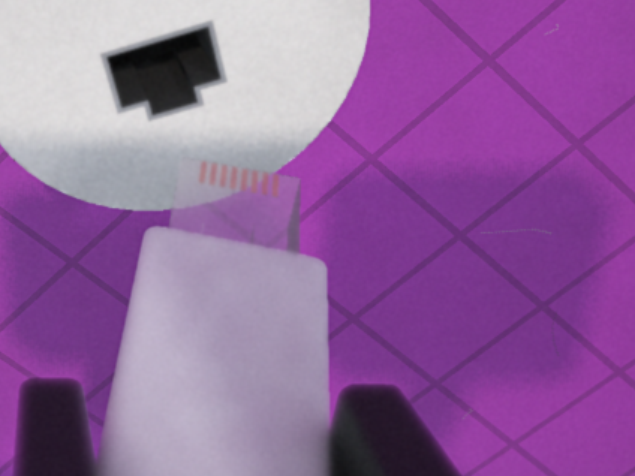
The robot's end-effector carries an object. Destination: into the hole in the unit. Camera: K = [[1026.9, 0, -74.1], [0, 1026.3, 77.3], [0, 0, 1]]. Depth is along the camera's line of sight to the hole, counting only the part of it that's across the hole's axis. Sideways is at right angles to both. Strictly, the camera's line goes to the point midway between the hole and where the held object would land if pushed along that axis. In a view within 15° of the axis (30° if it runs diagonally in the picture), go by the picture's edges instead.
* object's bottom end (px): (234, 191)
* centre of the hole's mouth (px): (164, 67)
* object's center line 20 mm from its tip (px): (220, 328)
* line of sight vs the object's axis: 36.7 degrees
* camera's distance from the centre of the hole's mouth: 12.6 cm
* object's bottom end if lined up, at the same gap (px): (206, 157)
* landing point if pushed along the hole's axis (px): (188, 98)
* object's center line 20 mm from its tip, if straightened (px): (297, 317)

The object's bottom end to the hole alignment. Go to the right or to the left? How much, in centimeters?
0.1 cm left

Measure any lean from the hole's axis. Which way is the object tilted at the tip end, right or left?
Right

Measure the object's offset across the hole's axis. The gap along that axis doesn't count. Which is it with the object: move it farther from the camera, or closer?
Move it closer to the camera, 5 mm.

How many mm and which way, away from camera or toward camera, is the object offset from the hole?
5 mm away from the camera.

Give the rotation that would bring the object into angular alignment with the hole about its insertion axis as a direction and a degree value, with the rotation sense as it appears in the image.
anticlockwise 20.1 deg

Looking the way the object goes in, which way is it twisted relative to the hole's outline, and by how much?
Clockwise, 20.1°
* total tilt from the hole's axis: 18.4 degrees
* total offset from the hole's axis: 0.5 cm
